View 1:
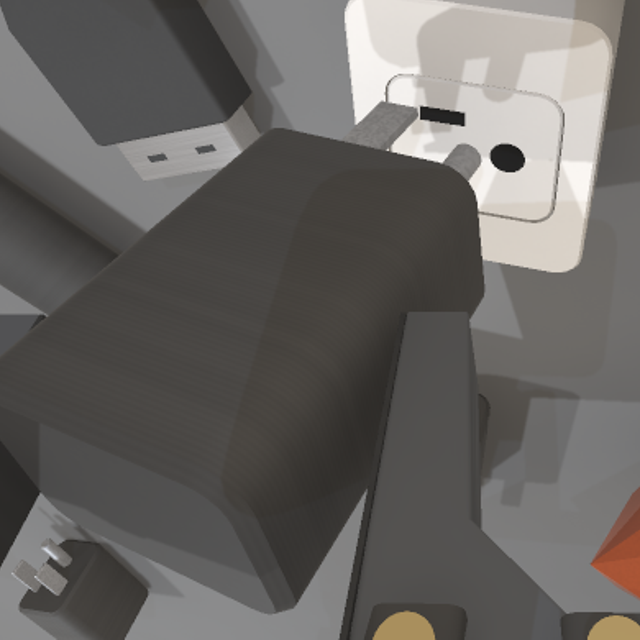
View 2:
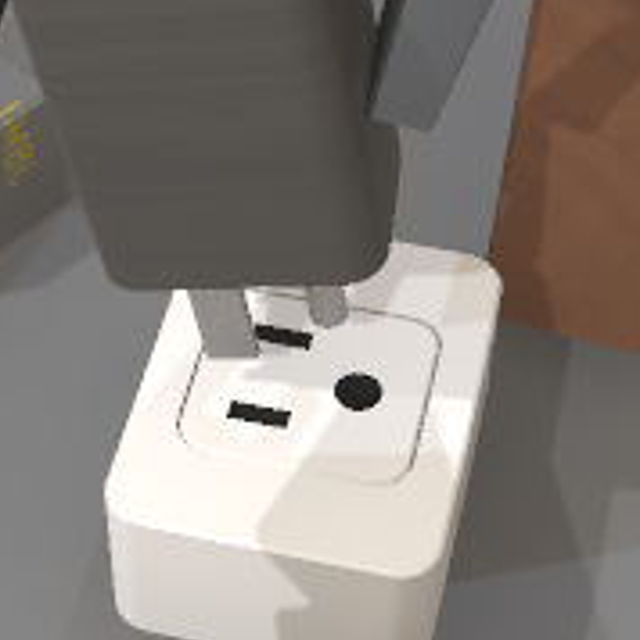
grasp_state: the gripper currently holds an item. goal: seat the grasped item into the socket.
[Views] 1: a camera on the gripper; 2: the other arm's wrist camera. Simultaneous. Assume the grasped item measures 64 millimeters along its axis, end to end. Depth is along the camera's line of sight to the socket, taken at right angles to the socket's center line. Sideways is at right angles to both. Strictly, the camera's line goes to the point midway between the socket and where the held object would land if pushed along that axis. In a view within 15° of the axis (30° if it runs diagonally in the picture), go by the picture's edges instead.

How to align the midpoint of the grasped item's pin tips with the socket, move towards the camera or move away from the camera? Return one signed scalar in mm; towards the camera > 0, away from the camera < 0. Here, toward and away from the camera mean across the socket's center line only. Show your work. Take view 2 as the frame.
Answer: View 2: tip at (283, 317), socket at (311, 382)
View 1: tip at (435, 147), socket at (472, 152)
Let g be the gap along the axis, d the offset away from view 2's camera, and s the offset to the right in view 2
s ≈ -3.7 mm
In view 2 it looks 7.8 mm out along the axis: 0.62 g + 0.78 d + 0.01 s = 7.8
In view 1 it looks 1.5 mm out along the axis: 0.63 g - 0.68 d - 0.37 s = 1.5
Solving: g = 5.9 mm, d = 5.3 mm
=> 5.3
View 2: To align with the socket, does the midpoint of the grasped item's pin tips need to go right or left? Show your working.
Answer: Tip at (283, 317), socket at (311, 382)
Gap along the axis ≈ 6.0 mm
Pushed straight in, it lands at (282, 348)
Its miss has a component of 29.8 px left
Scale that way ≈ 8.08 px/mm
Offset = 29.8 / 8.08 = 3.7 mm
=> Right
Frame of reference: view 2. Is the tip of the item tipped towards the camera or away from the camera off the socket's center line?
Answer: Towards
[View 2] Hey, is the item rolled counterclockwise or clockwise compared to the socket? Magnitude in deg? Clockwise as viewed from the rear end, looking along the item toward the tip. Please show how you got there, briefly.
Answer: Across its tip, its midline runs from (218, 319) to (349, 316)
Matched to the socket, that would run from (219, 314) to (348, 321)
So it's rolled about 6° counterclockwise
=> Counterclockwise, 6 degrees
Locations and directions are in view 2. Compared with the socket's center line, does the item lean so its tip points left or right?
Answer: Right
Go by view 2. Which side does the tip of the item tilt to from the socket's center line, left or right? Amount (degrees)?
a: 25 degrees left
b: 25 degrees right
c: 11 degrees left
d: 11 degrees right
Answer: d
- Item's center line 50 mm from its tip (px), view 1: (225, 392)
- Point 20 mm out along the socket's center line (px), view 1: (439, 233)
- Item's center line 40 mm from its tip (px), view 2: (217, 70)
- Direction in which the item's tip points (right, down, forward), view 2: [0.25, 0.65, 0.71]
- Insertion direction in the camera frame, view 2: [0.07, 0.62, 0.78]
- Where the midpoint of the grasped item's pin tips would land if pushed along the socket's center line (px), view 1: (445, 126)
